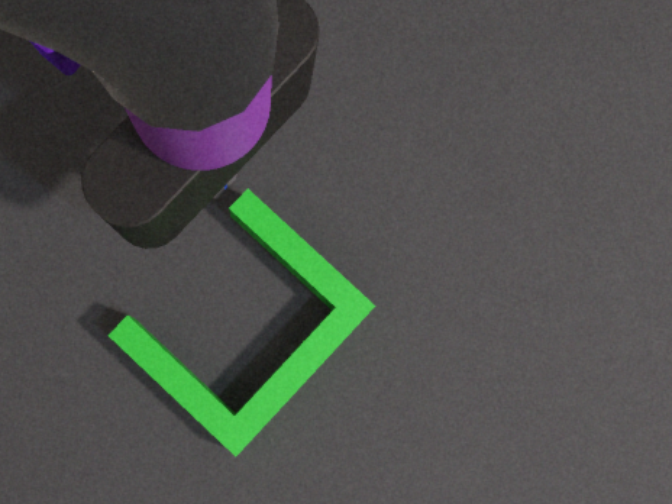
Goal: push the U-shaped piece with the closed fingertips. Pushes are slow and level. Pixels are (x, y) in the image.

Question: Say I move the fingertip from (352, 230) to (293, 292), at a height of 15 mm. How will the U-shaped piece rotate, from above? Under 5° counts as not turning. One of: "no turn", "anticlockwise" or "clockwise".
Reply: no turn
